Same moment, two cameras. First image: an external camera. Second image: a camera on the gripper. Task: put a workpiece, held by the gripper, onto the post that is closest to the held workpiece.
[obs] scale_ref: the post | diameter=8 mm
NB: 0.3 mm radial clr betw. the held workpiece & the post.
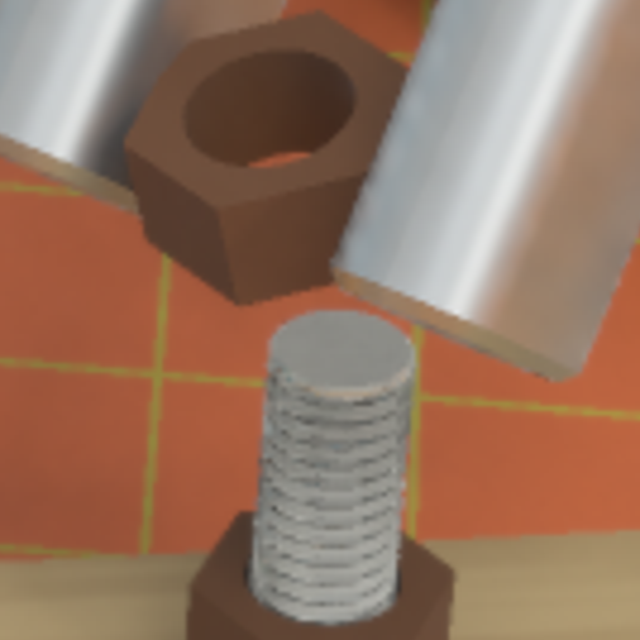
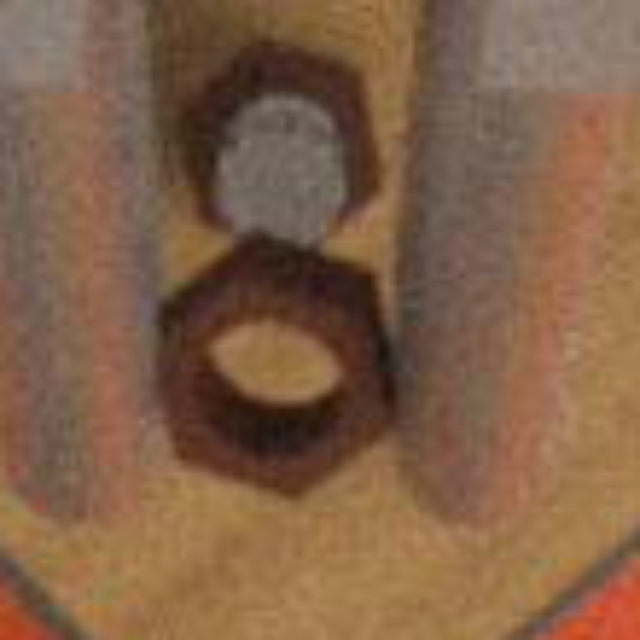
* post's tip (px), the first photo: (342, 347)
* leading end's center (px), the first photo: (290, 210)
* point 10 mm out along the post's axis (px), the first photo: (356, 185)
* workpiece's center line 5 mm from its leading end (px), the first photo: (274, 135)
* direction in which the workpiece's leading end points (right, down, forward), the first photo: [0.19, 0.63, 0.76]
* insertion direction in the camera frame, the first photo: [-0.04, 0.75, 0.66]
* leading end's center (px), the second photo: (281, 338)
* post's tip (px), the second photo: (280, 190)
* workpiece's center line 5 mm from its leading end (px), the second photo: (272, 377)
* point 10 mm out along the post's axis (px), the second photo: (280, 218)
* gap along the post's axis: 11.9 mm
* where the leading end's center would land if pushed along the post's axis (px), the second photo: (281, 298)
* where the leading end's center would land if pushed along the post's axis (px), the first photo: (275, 408)
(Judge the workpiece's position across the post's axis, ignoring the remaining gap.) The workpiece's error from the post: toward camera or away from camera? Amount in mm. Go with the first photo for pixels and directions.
Toward camera, 6.0 mm.
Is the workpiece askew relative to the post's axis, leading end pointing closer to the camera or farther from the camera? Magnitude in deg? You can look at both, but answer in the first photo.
10° farther
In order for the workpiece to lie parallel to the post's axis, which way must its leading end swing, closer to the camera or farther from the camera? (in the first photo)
closer
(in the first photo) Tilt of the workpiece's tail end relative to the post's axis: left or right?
left
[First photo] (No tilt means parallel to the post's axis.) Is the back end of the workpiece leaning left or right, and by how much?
Left, 12°
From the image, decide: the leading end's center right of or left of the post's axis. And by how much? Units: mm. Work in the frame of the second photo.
0.0 mm
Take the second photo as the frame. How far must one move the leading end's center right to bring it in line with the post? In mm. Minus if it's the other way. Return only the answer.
0.0
